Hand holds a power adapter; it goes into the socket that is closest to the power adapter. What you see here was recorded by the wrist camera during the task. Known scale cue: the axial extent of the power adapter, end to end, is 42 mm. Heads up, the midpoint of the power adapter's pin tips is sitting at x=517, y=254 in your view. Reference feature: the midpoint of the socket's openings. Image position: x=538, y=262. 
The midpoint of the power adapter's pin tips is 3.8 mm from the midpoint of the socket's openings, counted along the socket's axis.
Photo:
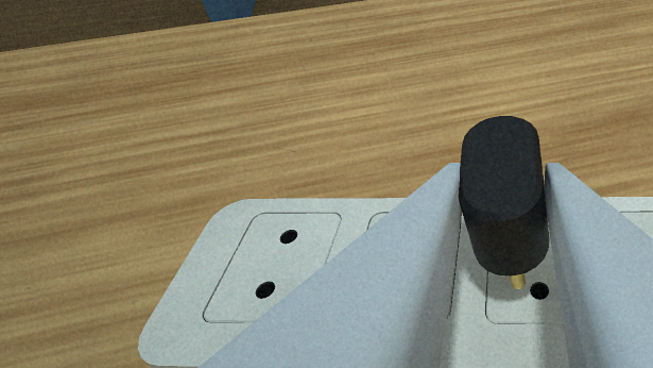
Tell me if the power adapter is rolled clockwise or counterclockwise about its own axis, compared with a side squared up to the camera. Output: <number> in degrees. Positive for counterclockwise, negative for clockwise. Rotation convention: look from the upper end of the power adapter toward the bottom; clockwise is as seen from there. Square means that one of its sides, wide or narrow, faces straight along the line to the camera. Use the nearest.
-8

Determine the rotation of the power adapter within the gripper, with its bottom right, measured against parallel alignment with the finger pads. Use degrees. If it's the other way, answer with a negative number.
7

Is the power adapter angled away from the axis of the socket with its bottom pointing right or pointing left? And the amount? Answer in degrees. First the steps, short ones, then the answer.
Bottom at x=517, y=254
30 mm back along its center line: x=505, y=190
If it were straight, that would be at x=515, y=187
The difference has a component of 10.1 px left
At about 3.72 px/mm, that's 10.1 / 3.72 = 2.7 mm
Its upper end leans asin(2.7 / 30) = 5° that way, so its bottom points right
=> right, 5 degrees

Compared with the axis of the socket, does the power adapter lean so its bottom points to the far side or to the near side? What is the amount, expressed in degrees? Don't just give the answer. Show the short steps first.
If it were straight, the power adapter would be seen about 34° from end-on
It's seen about 33° from end-on
Its upper end leans 34 - 33 = 1° to the near side, so its bottom points to the far side
=> far side, 1 degree

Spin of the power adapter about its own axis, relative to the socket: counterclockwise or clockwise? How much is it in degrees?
counterclockwise, 1 degree

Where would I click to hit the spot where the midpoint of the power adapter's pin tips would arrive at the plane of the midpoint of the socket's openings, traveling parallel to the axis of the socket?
x=518, y=261

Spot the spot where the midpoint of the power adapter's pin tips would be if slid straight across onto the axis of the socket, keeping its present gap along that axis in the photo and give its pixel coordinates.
x=538, y=254

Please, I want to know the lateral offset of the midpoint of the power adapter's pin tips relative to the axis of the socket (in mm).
6.3 mm
